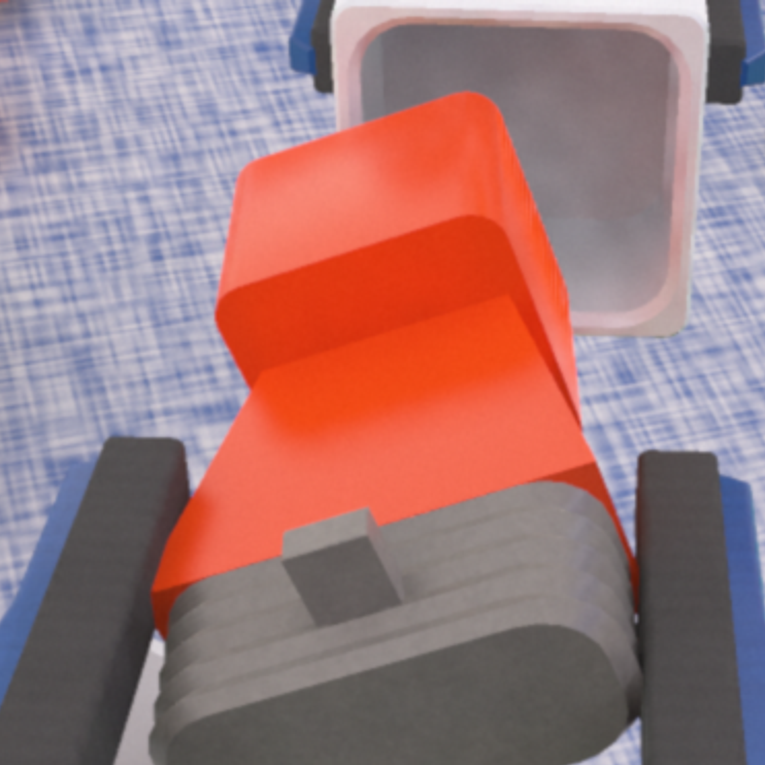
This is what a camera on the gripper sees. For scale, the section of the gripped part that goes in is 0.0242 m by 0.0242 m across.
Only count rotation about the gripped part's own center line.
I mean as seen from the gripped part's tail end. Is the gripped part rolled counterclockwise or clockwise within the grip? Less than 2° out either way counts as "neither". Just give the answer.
counterclockwise
